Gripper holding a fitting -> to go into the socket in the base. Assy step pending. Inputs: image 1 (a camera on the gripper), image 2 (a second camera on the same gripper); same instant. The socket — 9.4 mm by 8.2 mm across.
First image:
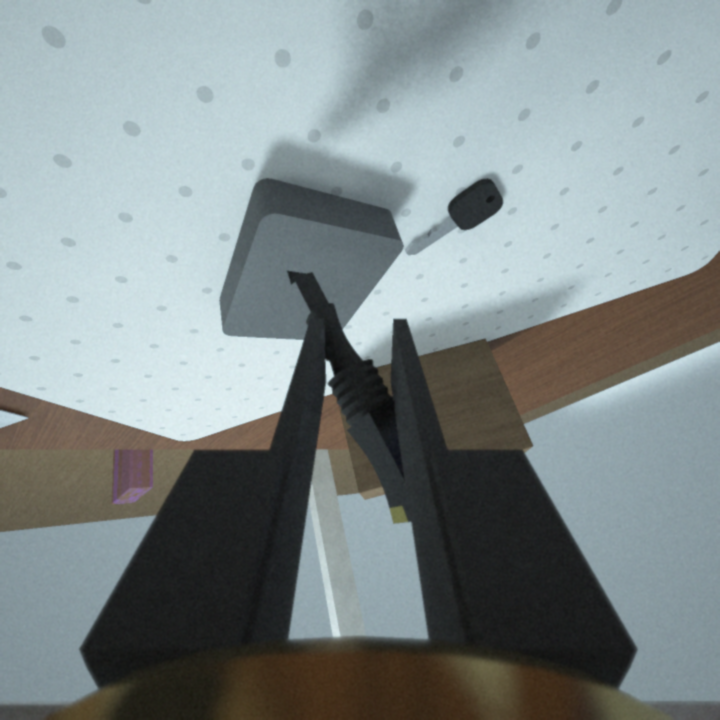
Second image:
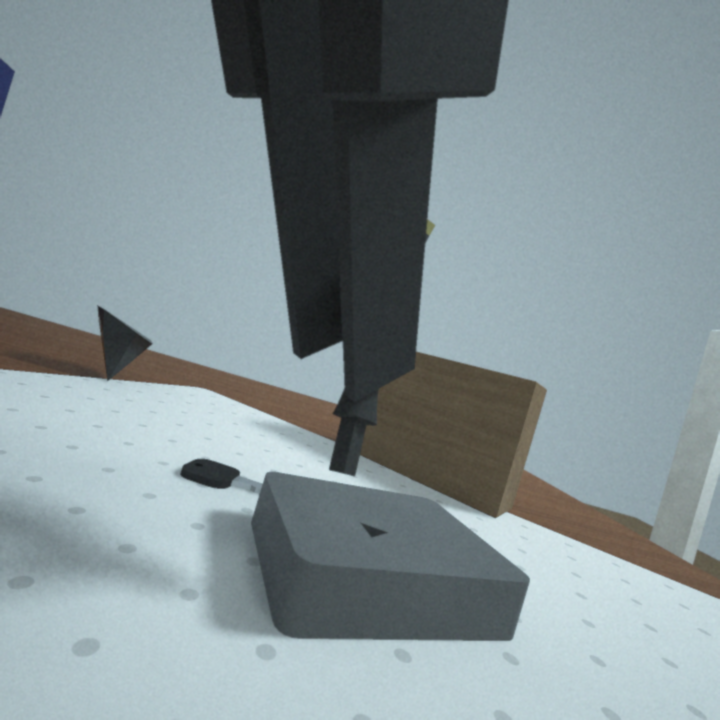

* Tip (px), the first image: (301,277)
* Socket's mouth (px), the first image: (295,276)
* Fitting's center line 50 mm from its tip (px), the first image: (367,406)
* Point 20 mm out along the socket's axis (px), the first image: (303,316)
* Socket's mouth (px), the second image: (373,530)
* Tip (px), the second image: (342,473)
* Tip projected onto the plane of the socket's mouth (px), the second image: (323,536)
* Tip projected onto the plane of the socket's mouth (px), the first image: (292,240)

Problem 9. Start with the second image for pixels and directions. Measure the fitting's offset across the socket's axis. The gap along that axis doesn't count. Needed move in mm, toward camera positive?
-15.3 mm

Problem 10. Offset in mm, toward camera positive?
15.3 mm

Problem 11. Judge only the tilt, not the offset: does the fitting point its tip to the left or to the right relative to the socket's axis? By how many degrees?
Right, 5 degrees

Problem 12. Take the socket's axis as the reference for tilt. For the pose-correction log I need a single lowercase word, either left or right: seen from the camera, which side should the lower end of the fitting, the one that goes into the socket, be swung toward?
left

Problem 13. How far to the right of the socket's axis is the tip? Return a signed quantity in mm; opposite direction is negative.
-13.1

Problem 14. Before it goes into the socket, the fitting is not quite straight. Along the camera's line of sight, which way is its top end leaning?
Away from the camera

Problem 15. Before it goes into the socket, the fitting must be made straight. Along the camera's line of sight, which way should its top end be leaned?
Toward the camera

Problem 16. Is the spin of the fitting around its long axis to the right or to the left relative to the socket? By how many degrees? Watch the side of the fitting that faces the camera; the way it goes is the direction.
Right, 10 degrees

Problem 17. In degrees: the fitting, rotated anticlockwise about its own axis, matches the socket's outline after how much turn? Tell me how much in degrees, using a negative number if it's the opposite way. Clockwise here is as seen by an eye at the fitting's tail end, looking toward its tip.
-10

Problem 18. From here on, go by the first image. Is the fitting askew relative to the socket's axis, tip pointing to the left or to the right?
Left
